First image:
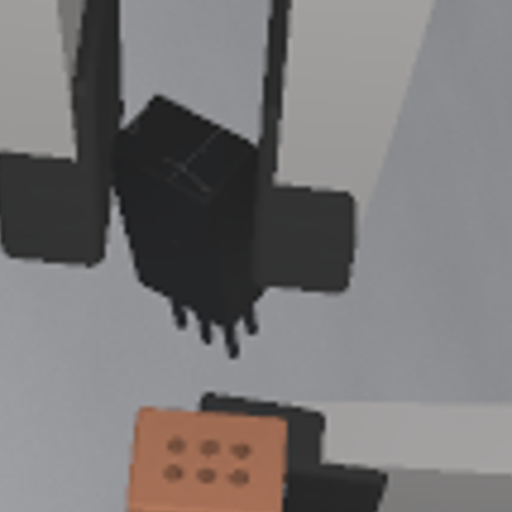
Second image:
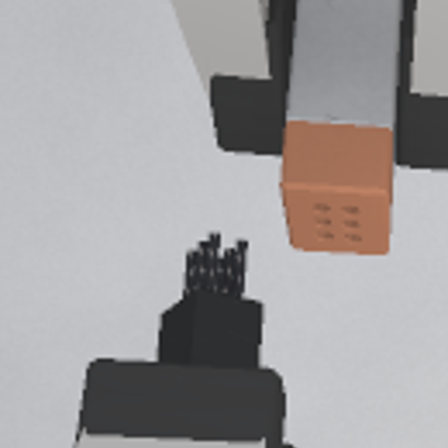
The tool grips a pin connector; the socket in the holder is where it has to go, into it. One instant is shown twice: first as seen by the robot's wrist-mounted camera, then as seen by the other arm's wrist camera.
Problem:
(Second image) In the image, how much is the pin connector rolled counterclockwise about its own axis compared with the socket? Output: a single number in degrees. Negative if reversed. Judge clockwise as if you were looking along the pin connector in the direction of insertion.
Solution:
-32

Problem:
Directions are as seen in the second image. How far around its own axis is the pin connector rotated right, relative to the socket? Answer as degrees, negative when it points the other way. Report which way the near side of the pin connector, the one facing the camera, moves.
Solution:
32

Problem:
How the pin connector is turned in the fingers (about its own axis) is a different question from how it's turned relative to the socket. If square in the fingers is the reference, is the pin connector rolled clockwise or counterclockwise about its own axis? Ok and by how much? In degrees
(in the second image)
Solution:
Clockwise, 32 degrees

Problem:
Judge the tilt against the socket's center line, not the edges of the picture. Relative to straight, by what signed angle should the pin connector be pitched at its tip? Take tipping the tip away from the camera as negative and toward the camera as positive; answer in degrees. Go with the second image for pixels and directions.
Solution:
-6°

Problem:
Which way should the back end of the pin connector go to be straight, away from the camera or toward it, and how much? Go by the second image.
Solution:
Toward the camera, 6 degrees.
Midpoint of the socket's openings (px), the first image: [207, 460]
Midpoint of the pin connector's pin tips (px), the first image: [216, 327]
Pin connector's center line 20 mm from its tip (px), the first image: [181, 149]
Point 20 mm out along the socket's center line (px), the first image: [201, 304]
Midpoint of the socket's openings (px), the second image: [337, 224]
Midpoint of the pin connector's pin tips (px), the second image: [217, 246]
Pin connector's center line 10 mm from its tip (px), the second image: [207, 352]
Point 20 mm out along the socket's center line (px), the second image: [321, 429]
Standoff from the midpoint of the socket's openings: 0.31 cm
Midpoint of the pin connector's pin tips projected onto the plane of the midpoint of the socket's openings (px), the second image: [220, 216]
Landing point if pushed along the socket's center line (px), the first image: [217, 350]
